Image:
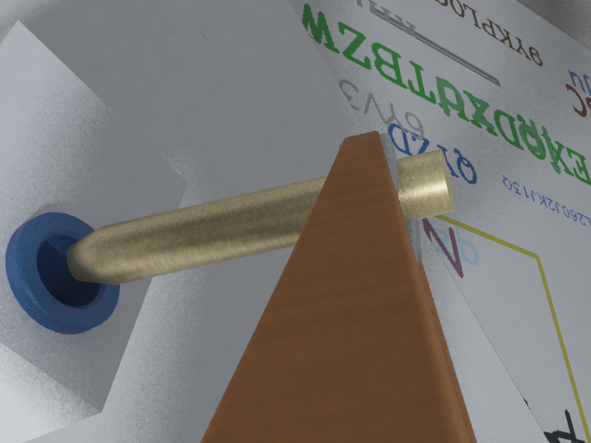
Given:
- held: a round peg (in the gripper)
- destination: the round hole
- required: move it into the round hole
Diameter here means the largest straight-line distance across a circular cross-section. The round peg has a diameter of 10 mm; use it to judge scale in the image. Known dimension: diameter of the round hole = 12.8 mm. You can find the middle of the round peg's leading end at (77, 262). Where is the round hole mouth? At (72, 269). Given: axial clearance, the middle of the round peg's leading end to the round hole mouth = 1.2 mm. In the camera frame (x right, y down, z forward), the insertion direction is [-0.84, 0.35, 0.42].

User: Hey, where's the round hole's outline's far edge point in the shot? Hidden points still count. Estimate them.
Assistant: (97, 256)
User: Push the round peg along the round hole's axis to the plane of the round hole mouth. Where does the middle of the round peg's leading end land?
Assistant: (72, 265)
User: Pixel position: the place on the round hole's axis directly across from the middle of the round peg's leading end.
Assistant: (77, 266)
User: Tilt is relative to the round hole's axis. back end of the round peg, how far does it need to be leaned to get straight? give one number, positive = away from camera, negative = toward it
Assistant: -15.2°
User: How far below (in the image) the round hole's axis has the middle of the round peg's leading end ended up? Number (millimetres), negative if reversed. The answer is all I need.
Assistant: -0.6
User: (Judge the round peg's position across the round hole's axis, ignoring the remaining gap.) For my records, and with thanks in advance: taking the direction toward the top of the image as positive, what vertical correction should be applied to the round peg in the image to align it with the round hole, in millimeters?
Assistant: -0.6 mm
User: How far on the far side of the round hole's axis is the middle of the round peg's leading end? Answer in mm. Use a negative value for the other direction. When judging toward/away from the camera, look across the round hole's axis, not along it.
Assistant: 0.4
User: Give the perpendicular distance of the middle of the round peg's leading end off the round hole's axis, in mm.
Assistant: 0.7
